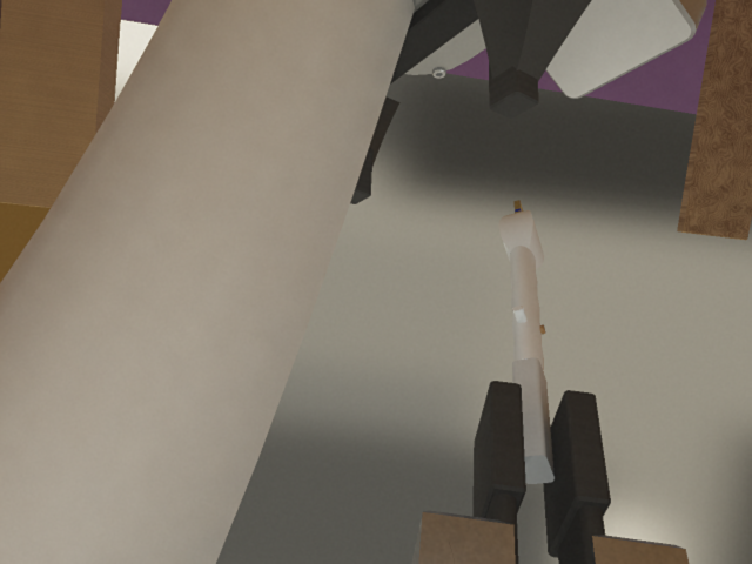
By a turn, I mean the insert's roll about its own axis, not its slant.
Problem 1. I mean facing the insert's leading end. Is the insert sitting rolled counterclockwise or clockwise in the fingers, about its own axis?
Clockwise
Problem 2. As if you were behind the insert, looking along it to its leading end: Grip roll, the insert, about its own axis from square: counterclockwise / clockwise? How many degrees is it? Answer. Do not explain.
Counterclockwise, 25 degrees
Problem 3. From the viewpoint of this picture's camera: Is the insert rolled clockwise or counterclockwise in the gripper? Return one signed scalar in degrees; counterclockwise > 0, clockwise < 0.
25
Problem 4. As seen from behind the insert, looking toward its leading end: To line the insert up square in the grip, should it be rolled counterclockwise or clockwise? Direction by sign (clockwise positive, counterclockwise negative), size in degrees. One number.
25
